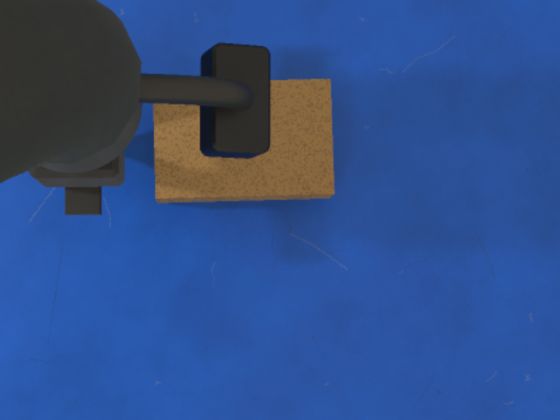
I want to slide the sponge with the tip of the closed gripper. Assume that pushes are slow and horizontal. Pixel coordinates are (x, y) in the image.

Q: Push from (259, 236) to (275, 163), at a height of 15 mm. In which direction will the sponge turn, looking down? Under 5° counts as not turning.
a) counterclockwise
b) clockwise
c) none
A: a
